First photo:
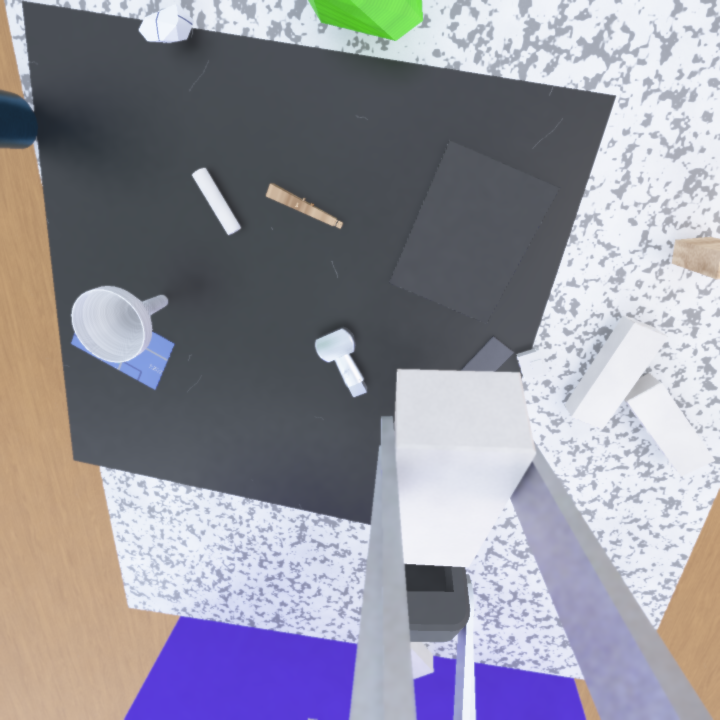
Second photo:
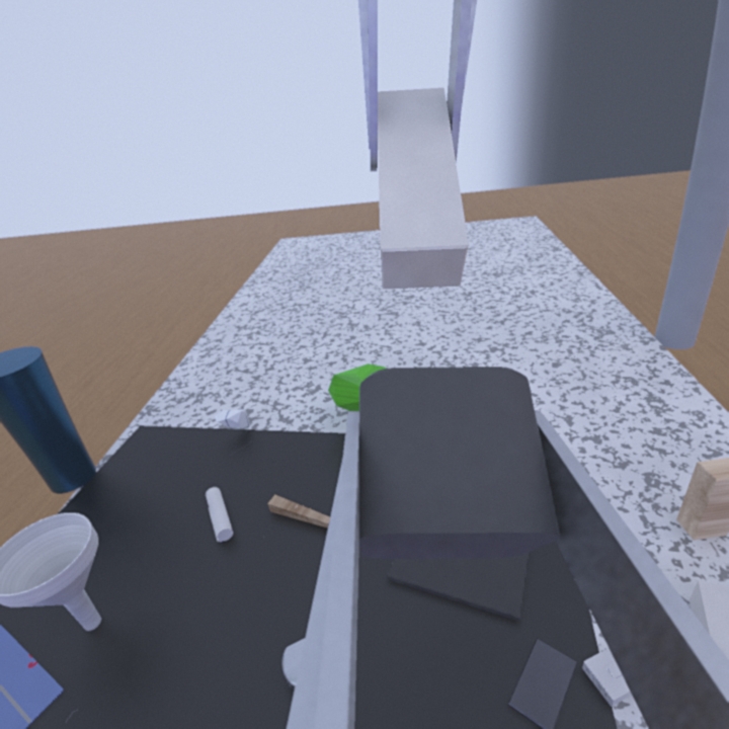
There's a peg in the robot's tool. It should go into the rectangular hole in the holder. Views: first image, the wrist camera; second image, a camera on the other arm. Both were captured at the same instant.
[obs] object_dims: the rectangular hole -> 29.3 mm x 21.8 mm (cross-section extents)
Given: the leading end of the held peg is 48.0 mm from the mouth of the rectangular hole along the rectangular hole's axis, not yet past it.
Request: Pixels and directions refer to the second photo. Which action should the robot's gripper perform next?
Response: Turn the peg 2.4° counterclockwise, as seen from its tail end. Shift the peg 2.4 mm to the far side. Then push it straight in.

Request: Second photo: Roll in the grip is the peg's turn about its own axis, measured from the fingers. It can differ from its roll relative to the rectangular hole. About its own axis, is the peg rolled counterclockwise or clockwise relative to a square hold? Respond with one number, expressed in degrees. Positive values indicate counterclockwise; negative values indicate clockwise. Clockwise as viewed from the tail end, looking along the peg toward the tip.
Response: -2.6

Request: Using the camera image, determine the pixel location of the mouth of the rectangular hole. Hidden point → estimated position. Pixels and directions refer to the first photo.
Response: (418, 564)

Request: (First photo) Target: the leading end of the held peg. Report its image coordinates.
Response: (427, 536)

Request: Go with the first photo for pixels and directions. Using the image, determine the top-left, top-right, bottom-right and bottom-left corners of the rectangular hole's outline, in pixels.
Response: (384, 538), (448, 539), (453, 591), (385, 591)

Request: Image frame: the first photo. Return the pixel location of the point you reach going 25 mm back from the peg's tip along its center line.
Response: (434, 511)

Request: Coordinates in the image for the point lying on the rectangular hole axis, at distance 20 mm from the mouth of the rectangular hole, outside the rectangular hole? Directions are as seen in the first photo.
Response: (421, 551)

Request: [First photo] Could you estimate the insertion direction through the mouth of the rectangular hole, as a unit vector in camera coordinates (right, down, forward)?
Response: [0.03, 0.62, 0.78]

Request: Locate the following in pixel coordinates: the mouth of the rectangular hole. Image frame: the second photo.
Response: (432, 407)

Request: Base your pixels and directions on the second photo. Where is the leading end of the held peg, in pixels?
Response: (422, 269)

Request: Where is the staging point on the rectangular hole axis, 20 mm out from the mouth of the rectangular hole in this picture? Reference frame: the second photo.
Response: (427, 346)

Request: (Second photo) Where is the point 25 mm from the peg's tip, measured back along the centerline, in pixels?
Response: (418, 215)

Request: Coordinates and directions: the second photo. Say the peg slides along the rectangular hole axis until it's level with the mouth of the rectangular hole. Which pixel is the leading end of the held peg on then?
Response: (434, 403)

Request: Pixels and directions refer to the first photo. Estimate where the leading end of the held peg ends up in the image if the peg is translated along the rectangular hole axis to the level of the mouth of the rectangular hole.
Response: (418, 570)
